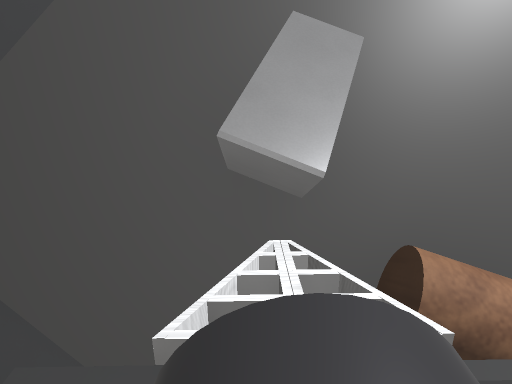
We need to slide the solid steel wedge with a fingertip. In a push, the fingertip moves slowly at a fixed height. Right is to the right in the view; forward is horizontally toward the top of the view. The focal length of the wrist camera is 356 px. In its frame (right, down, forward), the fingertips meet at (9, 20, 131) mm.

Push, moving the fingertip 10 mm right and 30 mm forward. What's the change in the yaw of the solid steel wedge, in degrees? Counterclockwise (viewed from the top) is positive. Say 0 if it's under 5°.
8
